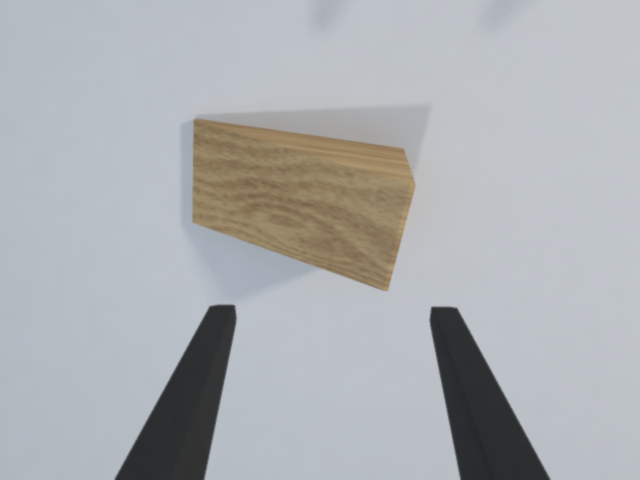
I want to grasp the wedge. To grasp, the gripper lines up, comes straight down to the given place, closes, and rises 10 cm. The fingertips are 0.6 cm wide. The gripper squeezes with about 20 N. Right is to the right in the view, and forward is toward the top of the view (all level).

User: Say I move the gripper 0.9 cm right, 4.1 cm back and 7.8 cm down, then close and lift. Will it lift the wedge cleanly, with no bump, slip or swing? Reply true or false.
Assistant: false
